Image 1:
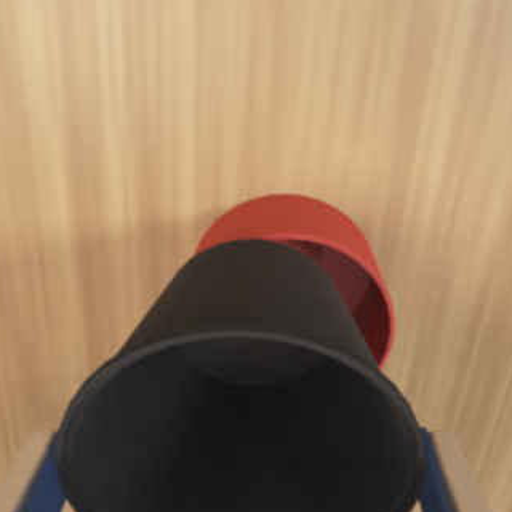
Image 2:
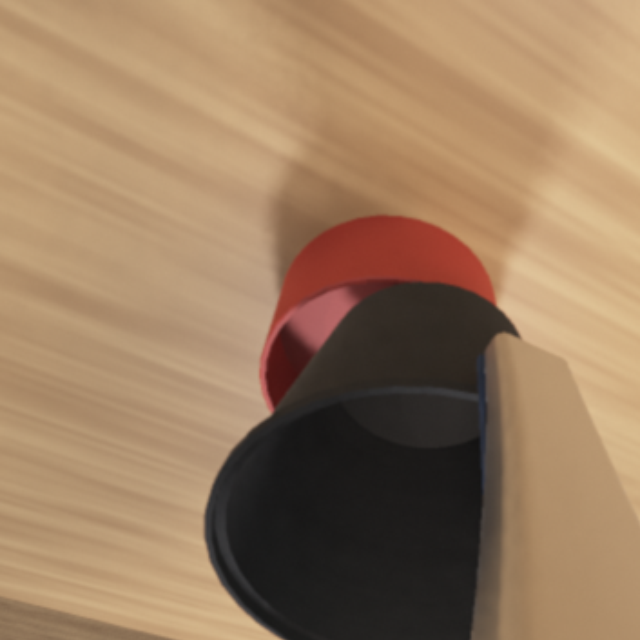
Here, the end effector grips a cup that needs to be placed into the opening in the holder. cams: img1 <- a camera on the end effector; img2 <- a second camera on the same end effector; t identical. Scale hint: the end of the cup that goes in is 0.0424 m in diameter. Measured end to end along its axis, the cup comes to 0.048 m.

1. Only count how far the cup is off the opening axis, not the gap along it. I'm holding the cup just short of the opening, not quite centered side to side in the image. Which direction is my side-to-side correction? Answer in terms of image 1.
Rightward.
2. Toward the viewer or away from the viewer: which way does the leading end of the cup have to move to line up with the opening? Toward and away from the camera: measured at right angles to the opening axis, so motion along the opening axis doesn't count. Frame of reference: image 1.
Away
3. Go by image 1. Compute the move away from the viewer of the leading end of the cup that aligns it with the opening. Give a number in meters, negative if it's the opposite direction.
0.0060
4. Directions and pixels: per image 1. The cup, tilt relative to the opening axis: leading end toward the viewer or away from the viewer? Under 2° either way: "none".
Toward
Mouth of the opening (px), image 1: (287, 335)
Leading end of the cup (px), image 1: (252, 318)
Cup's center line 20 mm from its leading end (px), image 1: (249, 372)
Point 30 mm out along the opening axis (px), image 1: (292, 413)
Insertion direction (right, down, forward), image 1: [-0.03, -0.48, 0.88]
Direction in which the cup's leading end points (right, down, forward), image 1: [-0.01, -0.54, 0.84]
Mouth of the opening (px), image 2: (386, 385)
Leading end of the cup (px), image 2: (427, 371)
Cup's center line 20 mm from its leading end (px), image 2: (423, 432)
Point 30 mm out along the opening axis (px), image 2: (381, 489)
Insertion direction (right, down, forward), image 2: [-0.06, -0.58, 0.81]
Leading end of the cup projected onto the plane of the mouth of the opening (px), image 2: (427, 366)
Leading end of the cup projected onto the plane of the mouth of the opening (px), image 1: (252, 314)
